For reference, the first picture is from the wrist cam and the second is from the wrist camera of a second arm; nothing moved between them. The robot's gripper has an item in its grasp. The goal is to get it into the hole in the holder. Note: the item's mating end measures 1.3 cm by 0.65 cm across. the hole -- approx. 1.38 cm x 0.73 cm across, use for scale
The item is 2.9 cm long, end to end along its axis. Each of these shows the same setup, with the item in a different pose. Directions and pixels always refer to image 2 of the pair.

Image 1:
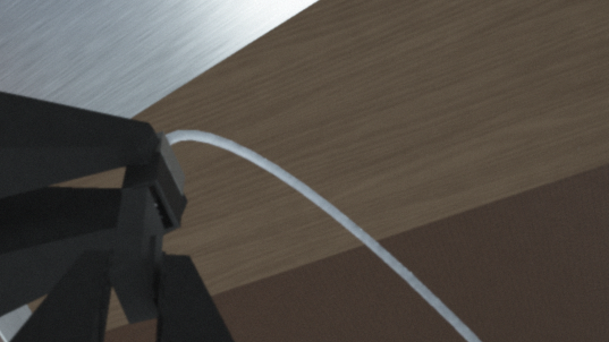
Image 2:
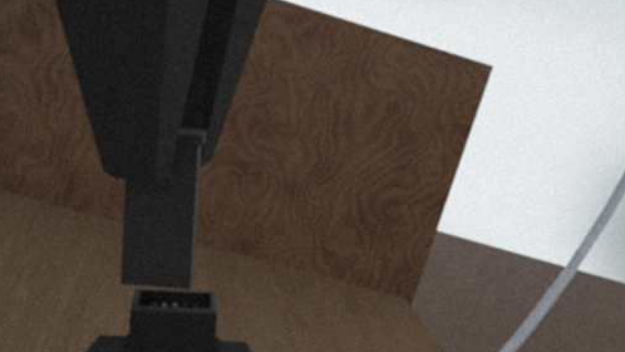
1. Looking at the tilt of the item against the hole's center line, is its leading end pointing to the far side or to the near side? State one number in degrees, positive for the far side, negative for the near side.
-2
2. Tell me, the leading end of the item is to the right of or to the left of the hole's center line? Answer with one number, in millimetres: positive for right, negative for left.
-3.5
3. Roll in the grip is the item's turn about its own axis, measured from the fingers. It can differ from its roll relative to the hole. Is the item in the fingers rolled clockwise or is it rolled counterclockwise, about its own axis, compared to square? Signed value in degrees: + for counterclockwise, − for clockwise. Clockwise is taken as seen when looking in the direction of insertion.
21
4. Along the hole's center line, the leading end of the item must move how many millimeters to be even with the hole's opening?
3.6 mm

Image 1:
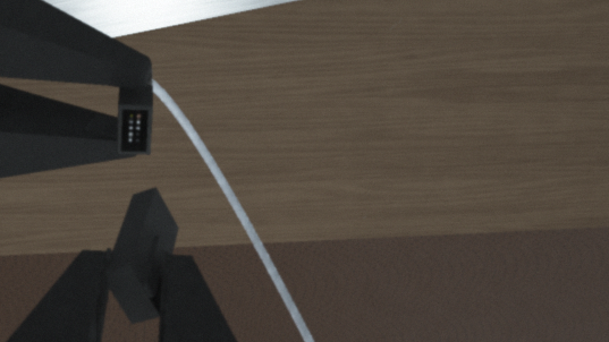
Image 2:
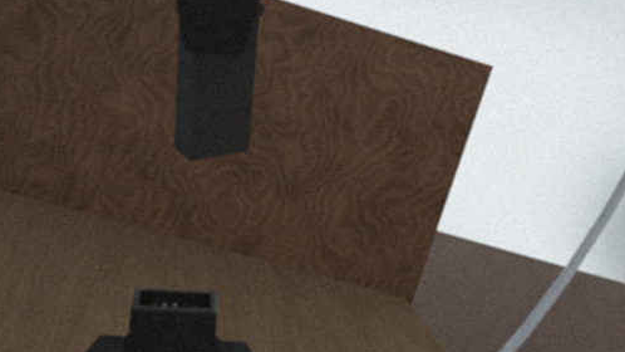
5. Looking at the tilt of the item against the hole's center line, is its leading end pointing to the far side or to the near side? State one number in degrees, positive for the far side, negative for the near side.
11
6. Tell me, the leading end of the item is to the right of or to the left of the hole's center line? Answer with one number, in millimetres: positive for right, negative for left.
5.4
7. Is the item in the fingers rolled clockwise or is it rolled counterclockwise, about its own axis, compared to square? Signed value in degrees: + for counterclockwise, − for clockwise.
29
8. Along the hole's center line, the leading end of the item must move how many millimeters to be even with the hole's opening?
28.2 mm

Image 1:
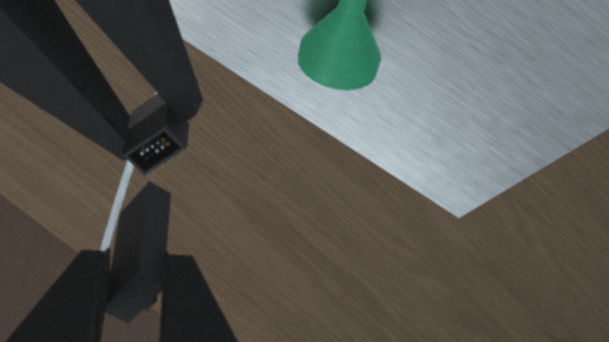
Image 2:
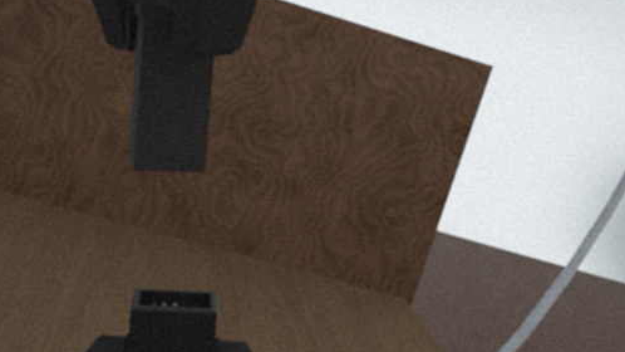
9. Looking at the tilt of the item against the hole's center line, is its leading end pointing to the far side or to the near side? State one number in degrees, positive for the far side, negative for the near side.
-3
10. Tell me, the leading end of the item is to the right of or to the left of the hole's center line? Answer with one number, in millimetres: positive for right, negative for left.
-2.9
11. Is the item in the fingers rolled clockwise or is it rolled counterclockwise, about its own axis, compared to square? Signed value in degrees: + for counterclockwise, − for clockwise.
-32
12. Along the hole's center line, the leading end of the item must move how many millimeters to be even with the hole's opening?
26.4 mm

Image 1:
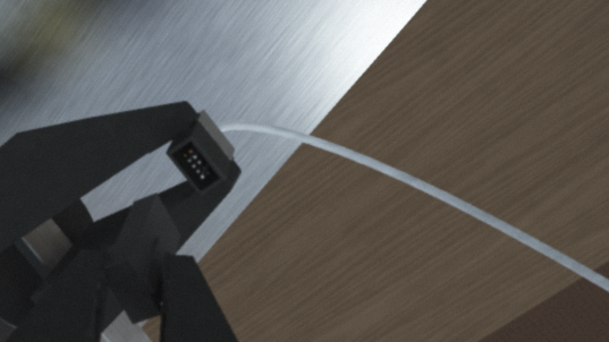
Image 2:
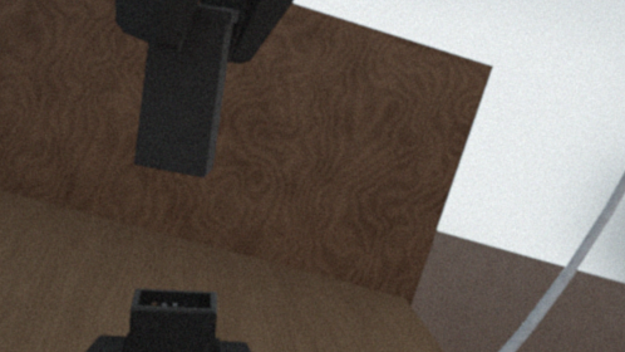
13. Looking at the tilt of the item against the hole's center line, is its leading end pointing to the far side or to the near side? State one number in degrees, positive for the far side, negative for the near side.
2
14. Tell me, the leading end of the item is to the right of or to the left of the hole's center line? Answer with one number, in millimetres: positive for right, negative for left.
-1.5
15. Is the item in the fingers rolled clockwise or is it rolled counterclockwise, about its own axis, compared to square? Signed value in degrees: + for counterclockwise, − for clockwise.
31
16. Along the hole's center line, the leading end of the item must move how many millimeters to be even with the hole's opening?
27.3 mm

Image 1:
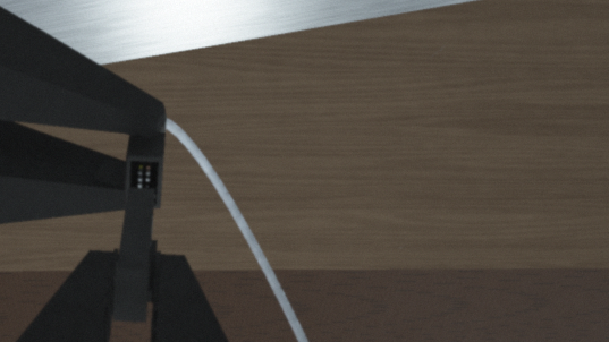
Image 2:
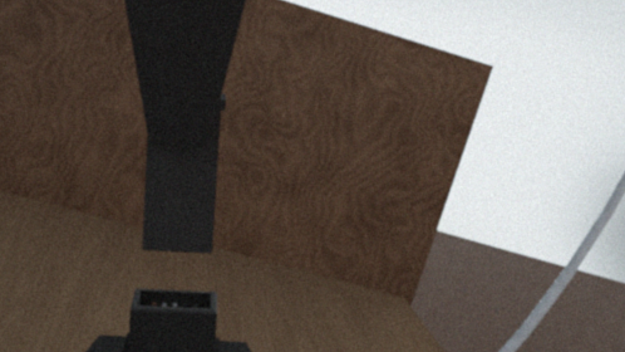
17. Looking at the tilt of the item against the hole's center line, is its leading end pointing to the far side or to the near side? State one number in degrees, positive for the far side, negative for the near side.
0
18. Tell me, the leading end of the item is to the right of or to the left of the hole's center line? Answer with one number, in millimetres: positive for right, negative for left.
0.0
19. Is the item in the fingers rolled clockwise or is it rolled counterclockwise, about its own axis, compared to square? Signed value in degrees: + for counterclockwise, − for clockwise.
0
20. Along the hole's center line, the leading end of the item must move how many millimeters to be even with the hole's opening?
10.6 mm
